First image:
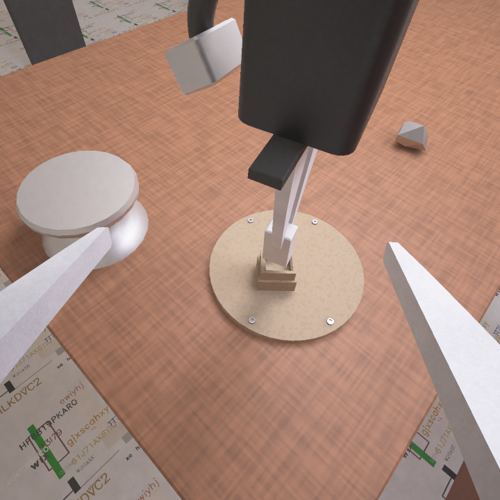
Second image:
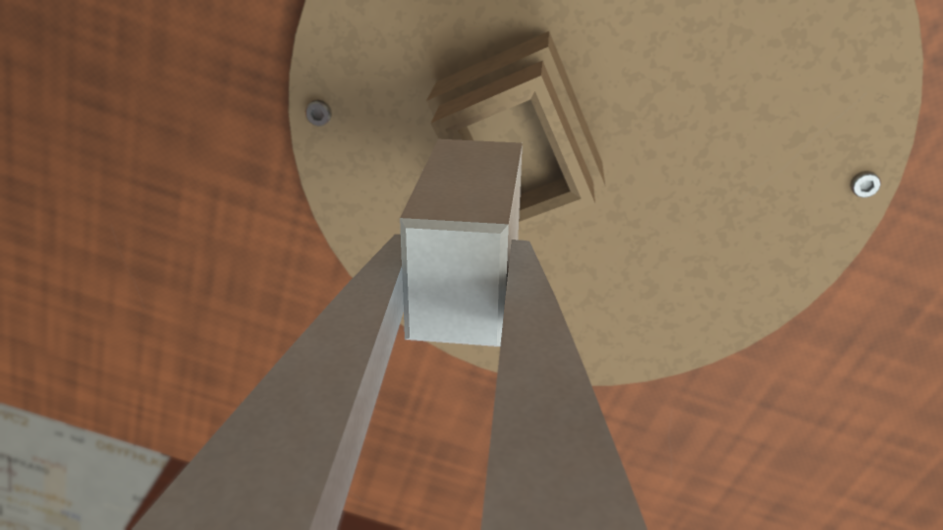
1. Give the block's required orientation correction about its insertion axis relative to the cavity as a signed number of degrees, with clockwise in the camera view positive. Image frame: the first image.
-26°

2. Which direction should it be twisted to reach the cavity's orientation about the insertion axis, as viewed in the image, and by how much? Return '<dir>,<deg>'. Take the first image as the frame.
counterclockwise,26

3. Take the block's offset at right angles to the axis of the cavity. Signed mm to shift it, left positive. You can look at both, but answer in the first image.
-1.3 mm

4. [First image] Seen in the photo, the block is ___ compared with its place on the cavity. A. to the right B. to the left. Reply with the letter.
B

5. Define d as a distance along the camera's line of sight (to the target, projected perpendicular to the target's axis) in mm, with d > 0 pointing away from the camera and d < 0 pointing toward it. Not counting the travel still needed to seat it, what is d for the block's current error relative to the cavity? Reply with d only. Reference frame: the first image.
-5.4
